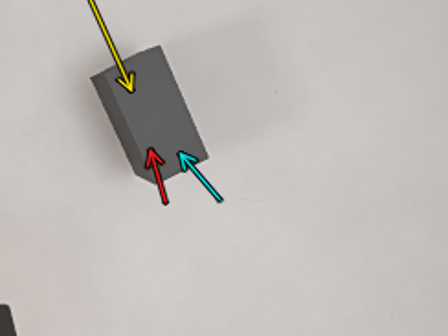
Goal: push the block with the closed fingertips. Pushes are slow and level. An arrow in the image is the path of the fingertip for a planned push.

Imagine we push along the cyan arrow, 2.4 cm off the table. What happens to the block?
It slides along with almost no turn.
